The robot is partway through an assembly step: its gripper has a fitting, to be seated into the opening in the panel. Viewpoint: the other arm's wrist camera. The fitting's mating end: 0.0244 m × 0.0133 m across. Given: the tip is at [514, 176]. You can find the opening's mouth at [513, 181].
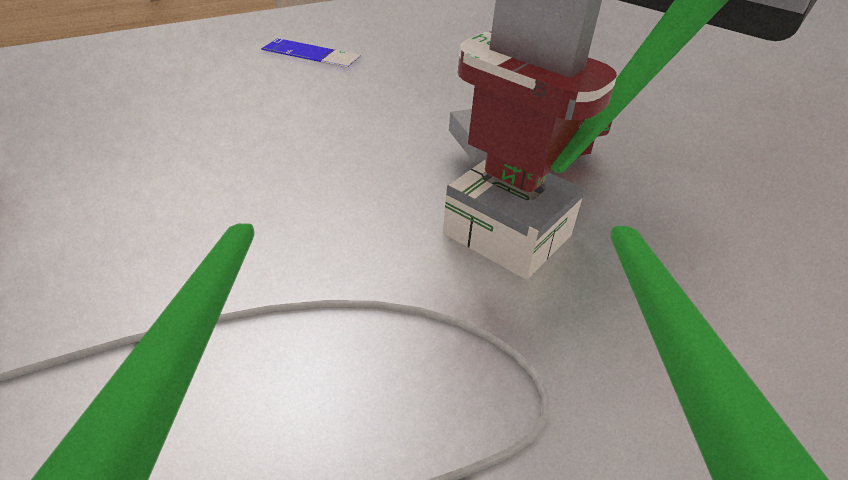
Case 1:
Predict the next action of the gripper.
It's lined up and straight, so slide it straight in.
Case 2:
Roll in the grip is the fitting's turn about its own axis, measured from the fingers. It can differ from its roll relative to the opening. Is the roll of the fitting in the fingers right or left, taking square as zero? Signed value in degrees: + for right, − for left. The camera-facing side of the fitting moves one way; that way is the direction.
0
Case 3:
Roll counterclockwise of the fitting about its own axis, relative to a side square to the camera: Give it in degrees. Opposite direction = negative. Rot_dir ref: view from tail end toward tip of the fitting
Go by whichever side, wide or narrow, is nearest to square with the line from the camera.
-27
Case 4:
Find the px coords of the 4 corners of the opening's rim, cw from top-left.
[480, 176], [498, 164], [546, 186], [529, 200]
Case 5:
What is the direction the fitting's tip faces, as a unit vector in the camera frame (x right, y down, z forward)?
[-0.05, 0.75, 0.65]
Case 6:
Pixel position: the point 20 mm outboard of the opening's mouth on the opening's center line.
[520, 141]
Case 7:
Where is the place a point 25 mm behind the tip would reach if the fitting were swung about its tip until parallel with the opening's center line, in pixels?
[523, 124]
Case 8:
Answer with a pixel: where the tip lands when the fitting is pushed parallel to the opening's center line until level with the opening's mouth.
[513, 181]
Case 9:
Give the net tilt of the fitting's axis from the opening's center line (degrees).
0
